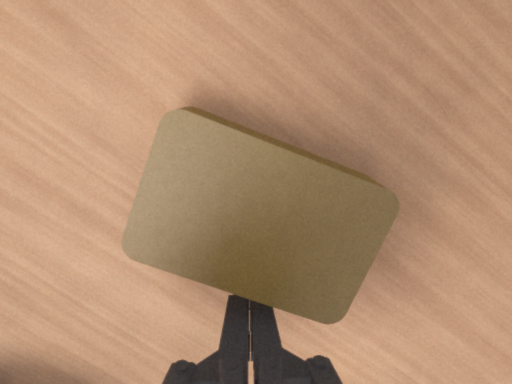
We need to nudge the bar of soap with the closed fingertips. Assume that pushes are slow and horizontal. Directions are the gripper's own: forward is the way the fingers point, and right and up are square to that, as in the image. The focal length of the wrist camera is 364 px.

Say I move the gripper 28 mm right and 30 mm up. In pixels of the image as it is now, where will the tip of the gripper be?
(316, 238)

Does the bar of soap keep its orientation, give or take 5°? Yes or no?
No
